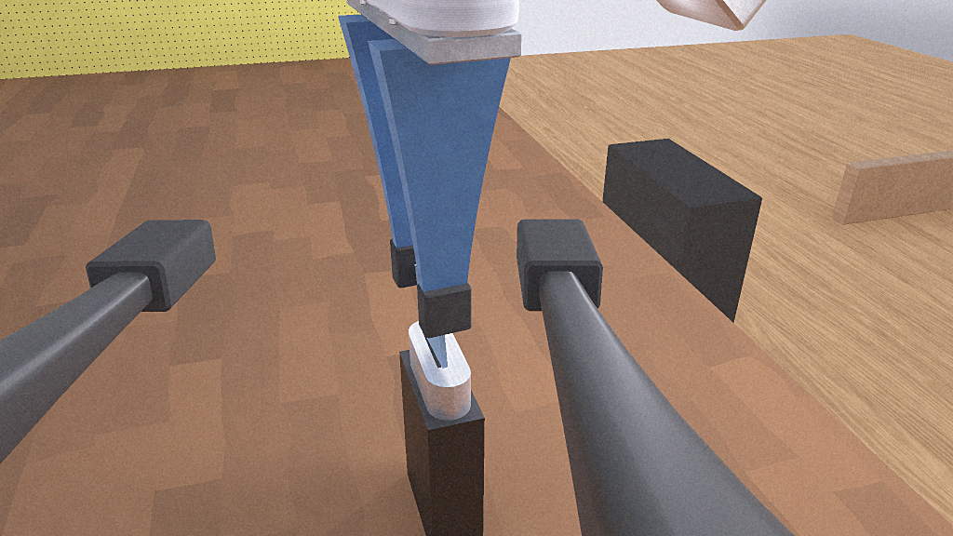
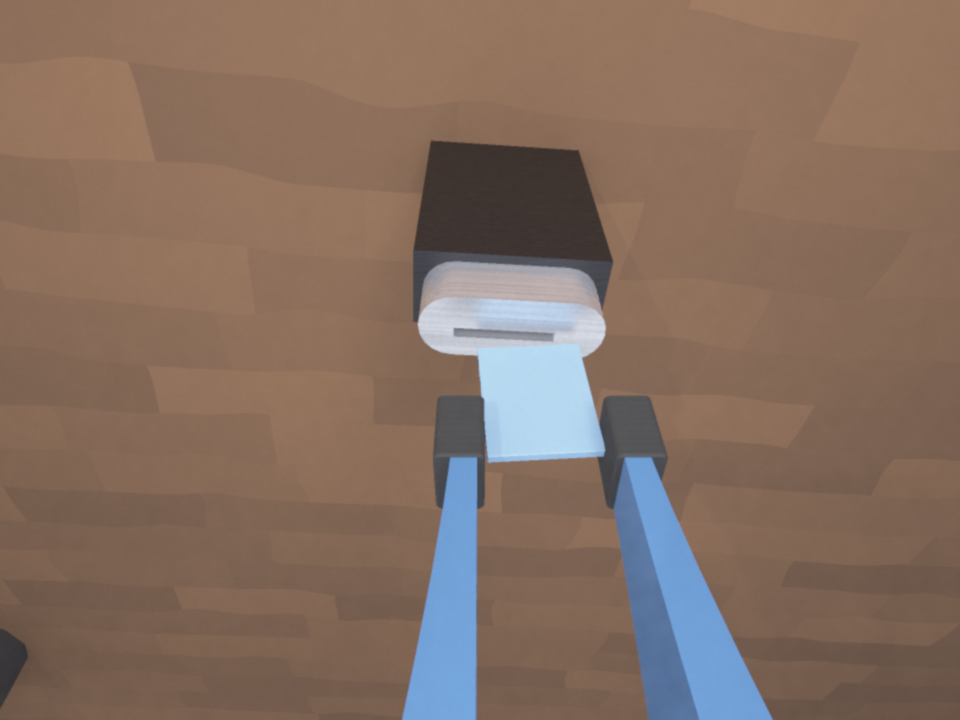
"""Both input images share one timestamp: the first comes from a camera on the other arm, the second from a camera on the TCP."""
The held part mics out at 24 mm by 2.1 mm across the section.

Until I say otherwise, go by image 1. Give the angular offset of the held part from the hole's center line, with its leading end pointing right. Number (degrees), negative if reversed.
3
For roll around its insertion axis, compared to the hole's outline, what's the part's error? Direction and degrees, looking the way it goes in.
Counterclockwise 4°
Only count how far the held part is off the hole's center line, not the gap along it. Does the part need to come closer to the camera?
No.
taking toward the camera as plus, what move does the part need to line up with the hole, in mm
-5.6 mm
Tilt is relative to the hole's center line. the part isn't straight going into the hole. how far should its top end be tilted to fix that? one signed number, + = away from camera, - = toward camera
+5°
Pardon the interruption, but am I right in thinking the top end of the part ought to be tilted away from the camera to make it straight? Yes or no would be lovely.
Yes
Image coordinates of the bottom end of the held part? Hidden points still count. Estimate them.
(434, 348)
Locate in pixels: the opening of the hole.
(433, 348)
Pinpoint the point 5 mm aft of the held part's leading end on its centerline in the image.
(433, 338)
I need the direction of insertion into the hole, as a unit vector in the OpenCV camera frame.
[0.00, 0.87, 0.50]
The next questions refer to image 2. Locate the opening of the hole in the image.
(503, 334)
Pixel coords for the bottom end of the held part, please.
(527, 348)
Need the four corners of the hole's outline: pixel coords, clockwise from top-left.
(453, 327), (554, 333), (553, 341), (453, 336)
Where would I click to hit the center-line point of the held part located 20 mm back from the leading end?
(538, 412)
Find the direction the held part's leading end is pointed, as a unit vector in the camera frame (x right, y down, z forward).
[-0.07, -0.70, 0.71]
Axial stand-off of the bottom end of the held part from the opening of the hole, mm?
4.3 mm
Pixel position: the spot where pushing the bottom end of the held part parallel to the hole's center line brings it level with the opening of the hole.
(526, 337)
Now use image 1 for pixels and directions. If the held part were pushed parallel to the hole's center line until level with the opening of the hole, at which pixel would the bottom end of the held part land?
(435, 357)
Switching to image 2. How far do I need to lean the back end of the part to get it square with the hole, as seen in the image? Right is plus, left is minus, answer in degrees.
-3°
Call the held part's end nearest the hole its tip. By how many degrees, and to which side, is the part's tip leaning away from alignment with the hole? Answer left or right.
3 degrees, left
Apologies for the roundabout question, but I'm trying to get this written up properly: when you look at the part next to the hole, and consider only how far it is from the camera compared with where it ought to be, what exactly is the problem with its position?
It's too far from the camera
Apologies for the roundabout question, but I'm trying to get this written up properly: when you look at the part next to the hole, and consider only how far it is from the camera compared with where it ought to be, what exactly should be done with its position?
Move it closer to the camera
